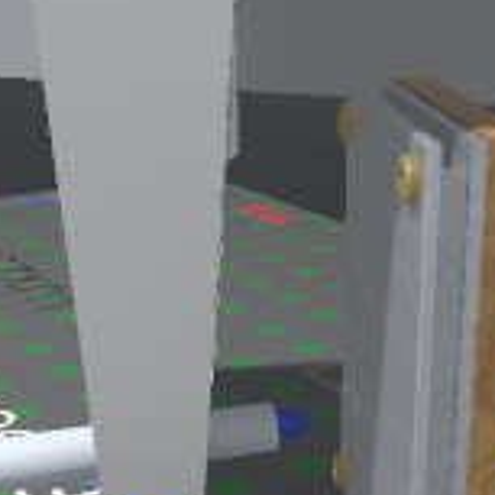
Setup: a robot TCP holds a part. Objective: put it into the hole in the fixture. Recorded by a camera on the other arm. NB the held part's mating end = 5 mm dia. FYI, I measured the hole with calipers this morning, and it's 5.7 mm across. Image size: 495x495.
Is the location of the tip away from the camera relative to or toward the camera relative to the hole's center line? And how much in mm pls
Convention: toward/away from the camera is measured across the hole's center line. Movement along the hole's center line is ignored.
Unclear from this view: somewhere between 5.0 mm toward and 9.0 mm away. I'd look again from closer, or from another side.
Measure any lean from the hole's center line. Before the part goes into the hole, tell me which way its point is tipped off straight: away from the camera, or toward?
Away
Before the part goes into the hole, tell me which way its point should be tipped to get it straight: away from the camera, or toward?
Toward
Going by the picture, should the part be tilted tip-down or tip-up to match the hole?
tip-down
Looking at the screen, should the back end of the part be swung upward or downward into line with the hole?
upward
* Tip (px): (305, 421)
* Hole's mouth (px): (356, 401)
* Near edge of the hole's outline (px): (359, 401)
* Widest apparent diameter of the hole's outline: 33 px
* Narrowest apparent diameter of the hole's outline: 6 px
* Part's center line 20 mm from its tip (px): (191, 438)
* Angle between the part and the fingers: 93°
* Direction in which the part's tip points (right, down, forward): [0.96, -0.14, 0.24]
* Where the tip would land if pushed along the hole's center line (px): (358, 418)
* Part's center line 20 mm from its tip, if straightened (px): (189, 427)
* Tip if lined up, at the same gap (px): (304, 404)
